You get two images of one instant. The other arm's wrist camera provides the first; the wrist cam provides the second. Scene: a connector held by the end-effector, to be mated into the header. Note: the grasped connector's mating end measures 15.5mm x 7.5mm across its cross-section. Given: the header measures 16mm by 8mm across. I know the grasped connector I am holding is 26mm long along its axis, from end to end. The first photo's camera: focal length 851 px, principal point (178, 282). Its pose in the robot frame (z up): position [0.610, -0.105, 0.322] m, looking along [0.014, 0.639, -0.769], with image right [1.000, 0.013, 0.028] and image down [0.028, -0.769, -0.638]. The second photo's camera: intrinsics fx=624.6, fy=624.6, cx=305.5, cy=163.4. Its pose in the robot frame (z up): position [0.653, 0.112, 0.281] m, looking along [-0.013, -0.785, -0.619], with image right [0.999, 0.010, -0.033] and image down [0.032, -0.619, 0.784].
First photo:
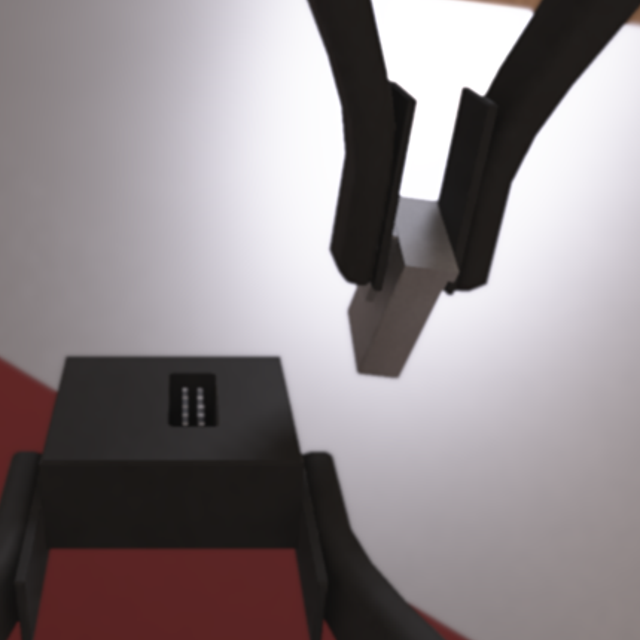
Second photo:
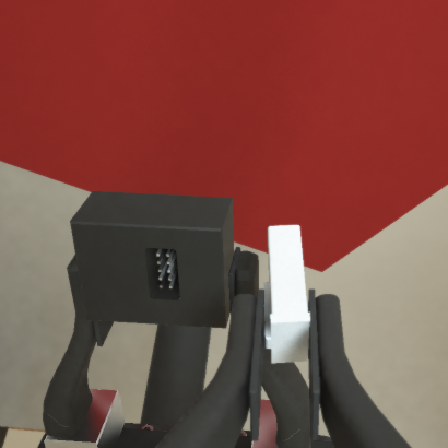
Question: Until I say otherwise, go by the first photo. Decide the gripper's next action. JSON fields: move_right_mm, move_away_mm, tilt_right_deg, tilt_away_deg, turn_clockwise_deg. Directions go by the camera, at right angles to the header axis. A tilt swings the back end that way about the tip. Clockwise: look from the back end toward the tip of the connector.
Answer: {"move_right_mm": -29.0, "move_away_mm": -17.2, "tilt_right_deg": -11, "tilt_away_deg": 18, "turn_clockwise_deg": 0}
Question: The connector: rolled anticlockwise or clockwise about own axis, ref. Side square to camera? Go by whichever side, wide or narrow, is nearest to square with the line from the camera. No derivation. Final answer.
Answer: anticlockwise
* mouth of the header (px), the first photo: (193, 398)
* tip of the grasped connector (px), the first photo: (371, 343)
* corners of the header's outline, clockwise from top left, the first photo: (168, 372), (215, 372), (220, 426), (167, 426)
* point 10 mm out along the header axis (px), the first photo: (193, 344)
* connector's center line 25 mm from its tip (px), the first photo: (419, 235)
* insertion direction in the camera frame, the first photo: [0.00, 0.91, 0.42]
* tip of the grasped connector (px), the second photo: (283, 245)
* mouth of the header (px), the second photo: (162, 274)
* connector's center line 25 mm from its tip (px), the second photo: (289, 339)
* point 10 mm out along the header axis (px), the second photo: (151, 299)
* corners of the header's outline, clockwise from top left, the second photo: (144, 247), (176, 249), (180, 300), (150, 298)
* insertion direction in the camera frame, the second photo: [0.06, -0.44, 0.90]
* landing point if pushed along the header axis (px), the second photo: (284, 238)
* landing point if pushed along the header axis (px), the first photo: (370, 358)
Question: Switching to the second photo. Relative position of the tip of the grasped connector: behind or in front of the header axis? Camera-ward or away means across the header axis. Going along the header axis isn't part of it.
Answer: in front
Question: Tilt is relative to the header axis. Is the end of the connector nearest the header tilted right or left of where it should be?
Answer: left
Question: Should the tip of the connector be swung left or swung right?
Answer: It should be swung right.
